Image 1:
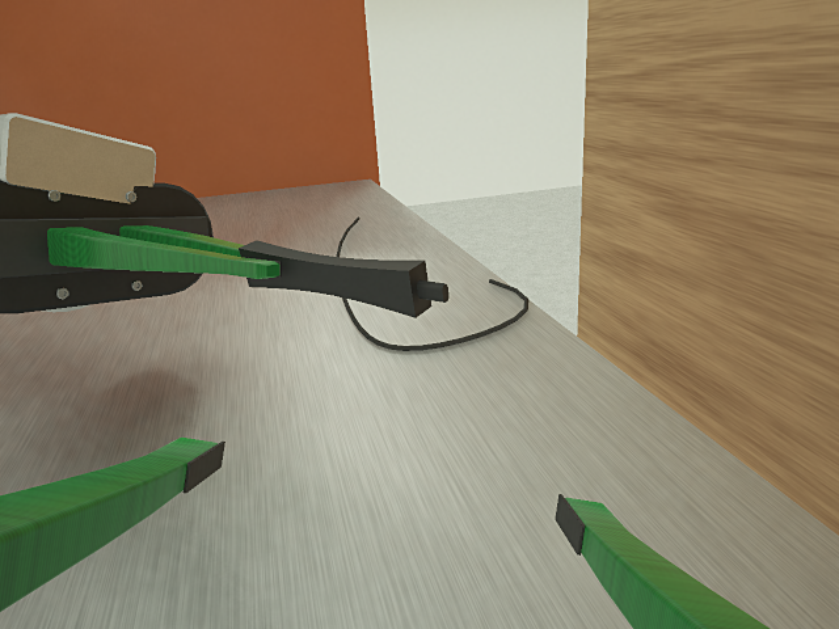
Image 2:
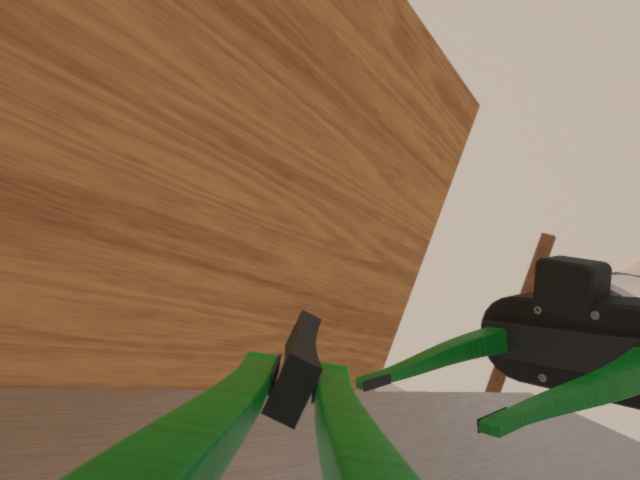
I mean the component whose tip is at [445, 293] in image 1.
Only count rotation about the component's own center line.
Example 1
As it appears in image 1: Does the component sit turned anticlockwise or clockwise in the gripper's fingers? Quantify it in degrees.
17° anticlockwise
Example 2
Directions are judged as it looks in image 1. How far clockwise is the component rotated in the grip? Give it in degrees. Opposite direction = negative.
-17
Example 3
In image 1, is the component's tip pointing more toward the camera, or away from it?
toward
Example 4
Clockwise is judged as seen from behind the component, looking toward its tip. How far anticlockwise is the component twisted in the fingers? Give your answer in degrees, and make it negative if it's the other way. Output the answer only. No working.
-17
